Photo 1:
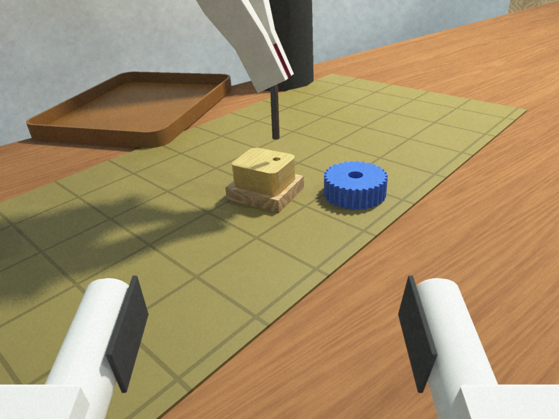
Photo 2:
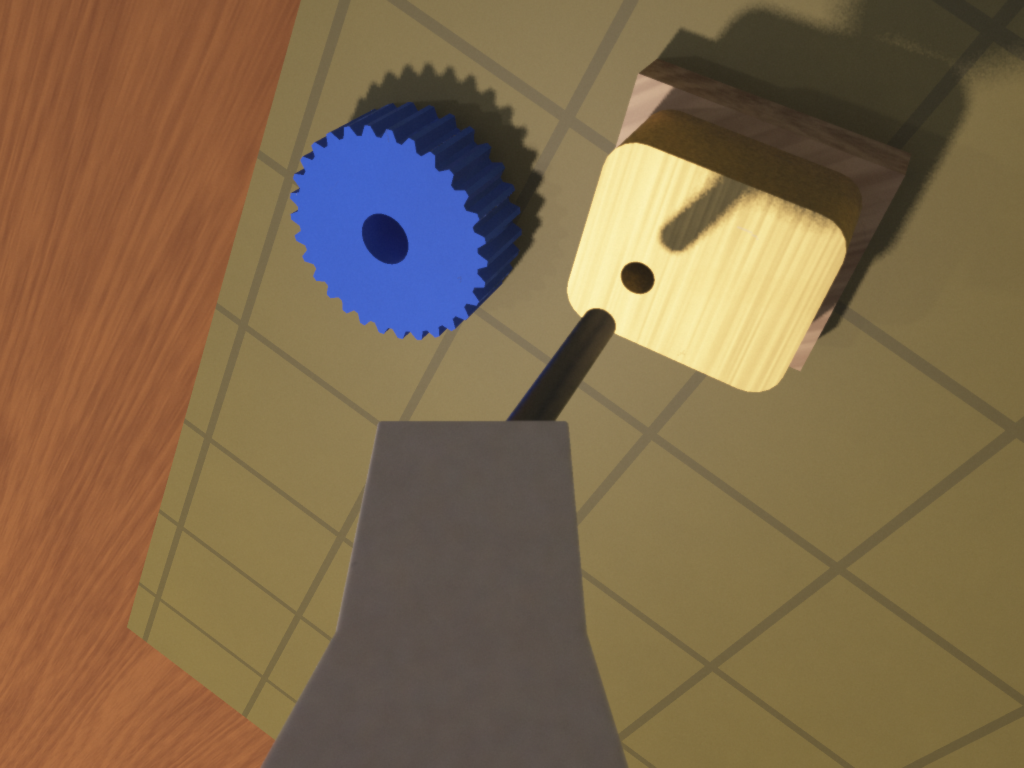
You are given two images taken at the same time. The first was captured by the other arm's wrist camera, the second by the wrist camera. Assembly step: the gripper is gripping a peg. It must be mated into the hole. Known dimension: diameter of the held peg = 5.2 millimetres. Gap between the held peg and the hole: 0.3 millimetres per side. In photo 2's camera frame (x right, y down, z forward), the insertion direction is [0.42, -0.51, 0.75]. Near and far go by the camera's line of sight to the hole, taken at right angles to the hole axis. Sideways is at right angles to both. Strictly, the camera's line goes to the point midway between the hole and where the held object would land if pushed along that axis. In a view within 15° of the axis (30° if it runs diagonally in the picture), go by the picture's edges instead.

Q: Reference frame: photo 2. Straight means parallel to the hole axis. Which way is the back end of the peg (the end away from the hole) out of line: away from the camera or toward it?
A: Away from the camera
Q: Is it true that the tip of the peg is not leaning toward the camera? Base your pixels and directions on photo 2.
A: No
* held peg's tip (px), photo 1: (276, 138)
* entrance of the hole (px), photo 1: (276, 159)
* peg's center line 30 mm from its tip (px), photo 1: (274, 96)
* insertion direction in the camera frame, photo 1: [0.05, 0.84, 0.53]
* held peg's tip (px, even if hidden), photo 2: (600, 321)
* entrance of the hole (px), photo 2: (637, 278)
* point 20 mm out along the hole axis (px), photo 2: (593, 335)
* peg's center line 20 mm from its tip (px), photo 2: (547, 397)
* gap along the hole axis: 15.7 mm
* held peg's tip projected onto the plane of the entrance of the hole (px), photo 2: (634, 277)
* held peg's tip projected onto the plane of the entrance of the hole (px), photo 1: (277, 159)
